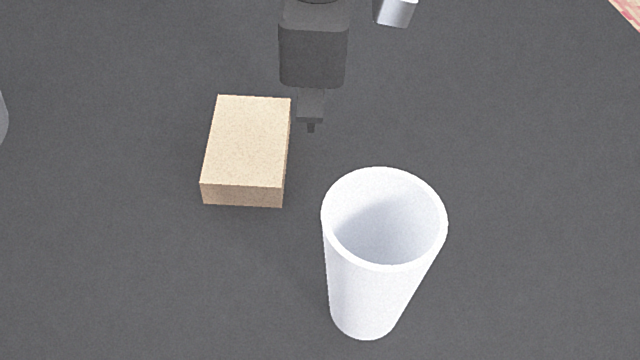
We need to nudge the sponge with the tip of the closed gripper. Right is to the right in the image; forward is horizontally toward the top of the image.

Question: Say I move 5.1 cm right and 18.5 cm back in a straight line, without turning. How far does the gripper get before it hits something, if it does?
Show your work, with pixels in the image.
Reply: Path of the gripper's tip: (311, 127) to (392, 352)
Height above the table: 1.7 cm to 1.7 cm
After 5.8 cm, the body of the gripper hits the cup at (349, 189).
Answer: About 5.8 cm
